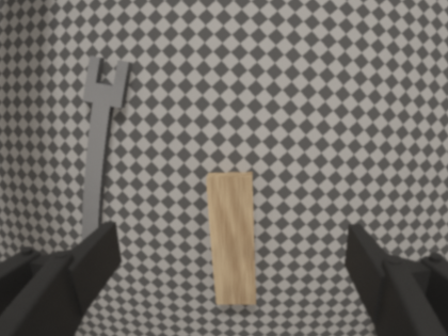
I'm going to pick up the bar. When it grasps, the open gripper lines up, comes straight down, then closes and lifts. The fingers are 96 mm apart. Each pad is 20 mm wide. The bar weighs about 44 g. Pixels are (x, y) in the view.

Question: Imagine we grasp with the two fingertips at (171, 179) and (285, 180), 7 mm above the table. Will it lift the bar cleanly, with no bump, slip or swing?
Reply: Yes
